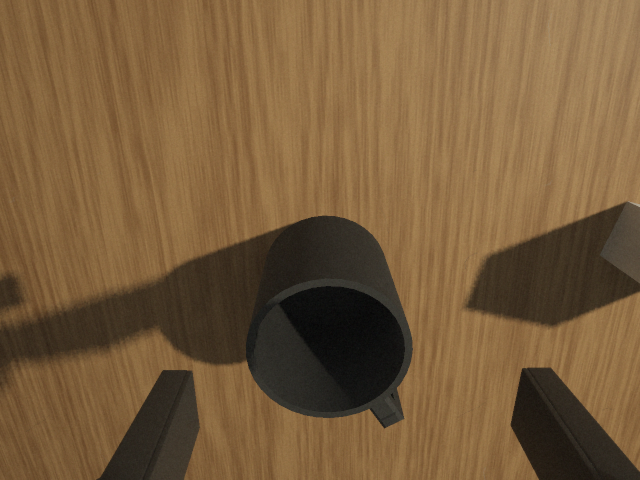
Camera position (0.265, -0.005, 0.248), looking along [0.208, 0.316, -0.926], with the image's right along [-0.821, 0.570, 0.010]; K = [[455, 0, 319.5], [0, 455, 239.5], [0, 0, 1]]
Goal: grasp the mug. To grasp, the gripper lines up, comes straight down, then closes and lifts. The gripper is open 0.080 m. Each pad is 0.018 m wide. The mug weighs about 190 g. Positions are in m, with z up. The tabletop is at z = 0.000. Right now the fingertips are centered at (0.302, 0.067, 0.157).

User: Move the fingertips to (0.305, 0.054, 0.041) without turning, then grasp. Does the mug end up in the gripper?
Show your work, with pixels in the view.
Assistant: Open fingertips: (232, 214) and (398, 213)
Their height above the table: 0.041 m
Way in: clear.
Between the pads: nothing. They close 0.006 m to the side of it.
Answer: No.
